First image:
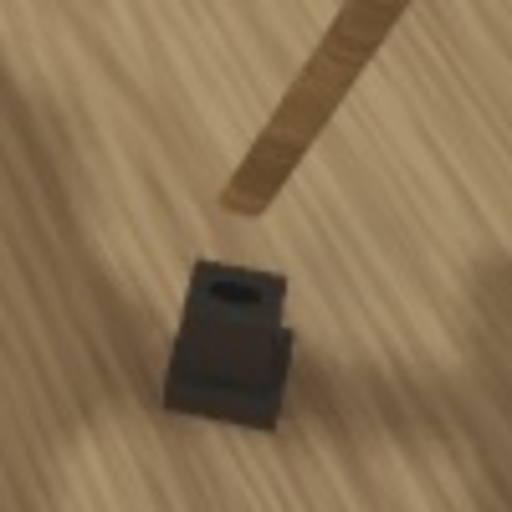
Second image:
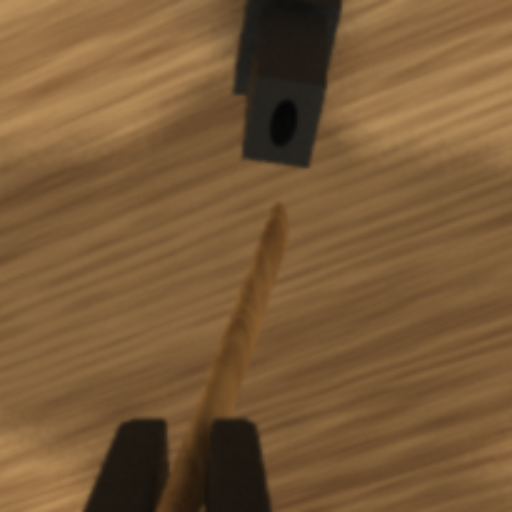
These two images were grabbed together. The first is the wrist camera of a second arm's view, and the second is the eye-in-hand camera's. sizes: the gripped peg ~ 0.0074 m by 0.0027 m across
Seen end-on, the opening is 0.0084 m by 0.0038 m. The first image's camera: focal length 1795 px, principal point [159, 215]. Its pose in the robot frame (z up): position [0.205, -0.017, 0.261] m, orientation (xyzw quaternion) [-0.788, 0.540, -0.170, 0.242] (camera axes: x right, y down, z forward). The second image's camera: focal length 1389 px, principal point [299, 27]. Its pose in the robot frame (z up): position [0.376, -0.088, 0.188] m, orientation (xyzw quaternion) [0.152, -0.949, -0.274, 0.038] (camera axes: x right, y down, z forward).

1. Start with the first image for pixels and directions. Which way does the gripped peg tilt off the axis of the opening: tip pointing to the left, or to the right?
Left
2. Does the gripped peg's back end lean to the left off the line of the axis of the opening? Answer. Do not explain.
No
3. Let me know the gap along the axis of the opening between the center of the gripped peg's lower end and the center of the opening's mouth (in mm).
22.3 mm
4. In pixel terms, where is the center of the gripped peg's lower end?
[238, 208]
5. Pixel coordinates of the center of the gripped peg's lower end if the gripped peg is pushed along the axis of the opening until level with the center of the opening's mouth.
[232, 292]
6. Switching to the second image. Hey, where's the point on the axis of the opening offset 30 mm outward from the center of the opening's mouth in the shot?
[278, 267]
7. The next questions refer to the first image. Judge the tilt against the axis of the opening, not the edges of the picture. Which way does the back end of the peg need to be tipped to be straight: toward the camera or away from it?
The back end needs to be tipped toward the camera.
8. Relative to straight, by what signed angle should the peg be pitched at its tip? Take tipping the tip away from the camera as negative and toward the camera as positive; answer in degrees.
-6°
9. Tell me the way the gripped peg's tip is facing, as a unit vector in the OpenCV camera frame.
[-0.36, 0.59, 0.72]
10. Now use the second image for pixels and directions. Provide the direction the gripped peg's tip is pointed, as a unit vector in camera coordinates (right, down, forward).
[0.10, -0.20, 0.98]
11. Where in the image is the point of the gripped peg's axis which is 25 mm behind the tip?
[251, 305]
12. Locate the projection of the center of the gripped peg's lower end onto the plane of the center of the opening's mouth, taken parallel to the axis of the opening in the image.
[282, 125]
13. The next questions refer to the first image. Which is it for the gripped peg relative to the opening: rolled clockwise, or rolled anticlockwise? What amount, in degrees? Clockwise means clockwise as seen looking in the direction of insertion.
Anticlockwise, 10°
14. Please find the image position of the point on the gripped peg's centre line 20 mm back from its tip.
[297, 121]
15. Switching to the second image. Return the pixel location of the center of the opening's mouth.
[283, 123]
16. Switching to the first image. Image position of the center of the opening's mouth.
[235, 293]
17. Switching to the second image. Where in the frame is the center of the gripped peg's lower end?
[278, 229]
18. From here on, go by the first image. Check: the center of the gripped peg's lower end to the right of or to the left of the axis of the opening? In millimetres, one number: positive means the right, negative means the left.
-0.4
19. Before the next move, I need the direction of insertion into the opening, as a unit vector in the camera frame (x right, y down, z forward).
[-0.01, 0.57, 0.82]
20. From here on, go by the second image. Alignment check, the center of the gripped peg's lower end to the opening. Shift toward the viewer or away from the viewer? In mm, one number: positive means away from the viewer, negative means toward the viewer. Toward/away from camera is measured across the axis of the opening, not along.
-0.4
